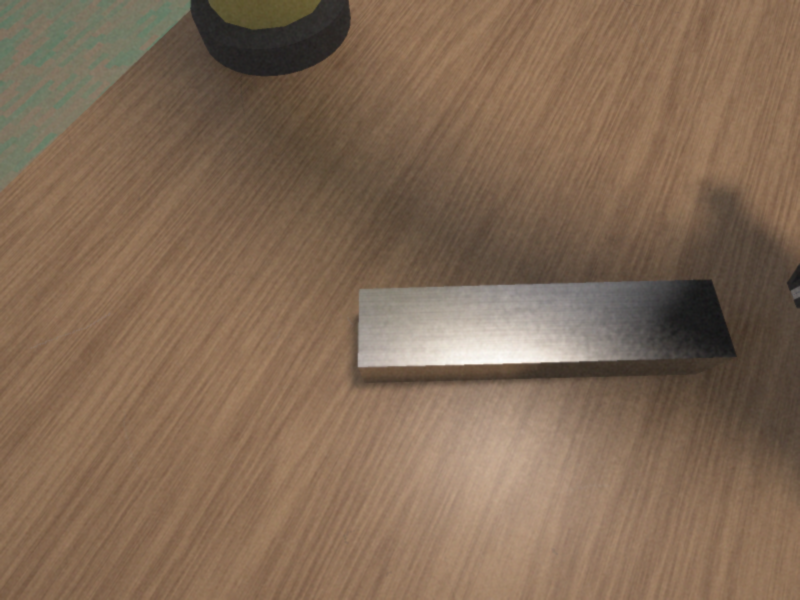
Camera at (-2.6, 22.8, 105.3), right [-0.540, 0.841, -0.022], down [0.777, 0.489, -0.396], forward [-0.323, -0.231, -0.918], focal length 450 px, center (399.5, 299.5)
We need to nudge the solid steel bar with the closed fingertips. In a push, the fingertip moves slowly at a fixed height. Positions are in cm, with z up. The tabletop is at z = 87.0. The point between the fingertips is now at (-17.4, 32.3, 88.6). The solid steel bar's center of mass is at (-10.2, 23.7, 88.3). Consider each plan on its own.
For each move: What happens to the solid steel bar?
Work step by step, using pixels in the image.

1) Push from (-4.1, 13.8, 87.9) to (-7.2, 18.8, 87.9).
Center of mass: (532, 332)
Path: (246, 331) to (388, 332)
Looking along the push, its line passes 0.1 cm left of the center of mass.
That leaves almost no lever to turn it.
Answer: It slides along with almost no turn.

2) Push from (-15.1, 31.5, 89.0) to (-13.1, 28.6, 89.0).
Center of mass: (532, 332)
Path: (783, 326) to (690, 329)
Looking along the push, its line passes 0.3 cm left of the center of mass.
That leaves almost no lever to turn it.
Answer: It slides along with almost no turn.

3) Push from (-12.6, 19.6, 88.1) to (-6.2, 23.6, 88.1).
Center of mass: (532, 332)
Path: (471, 242) to (482, 417)
Looking along the push, its line passes 2.1 cm right of the center of mass.
Pushing on the right turns it counterclockwise.
Answer: It slides, and turns counterclockwise by about 45° (seen from above).

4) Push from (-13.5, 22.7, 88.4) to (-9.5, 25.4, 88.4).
Center of mass: (532, 332)
Path: (546, 256) to (565, 367)
Looking along the push, its line passes 1.0 cm left of the center of mass.
Pushing on the left turns it clockwise.
Answer: It slides, and turns clockwise by about 20° (seen from above).

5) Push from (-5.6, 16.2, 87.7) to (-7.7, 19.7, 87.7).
Center of mass: (532, 332)
Path: (316, 334) to (414, 336)
Looking along the push, its line passes 0.1 cm right of the center of mass.
That leaves almost no lever to turn it.
Answer: It slides along with almost no turn.

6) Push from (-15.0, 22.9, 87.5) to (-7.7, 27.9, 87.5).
Center of mass: (532, 332)
Path: (561, 243) to (599, 449)
Looking along the push, its line passes 2.1 cm left of the center of mass.
Pushing on the left turns it clockwise.
Answer: It slides, and turns clockwise by about 55° (seen from above).
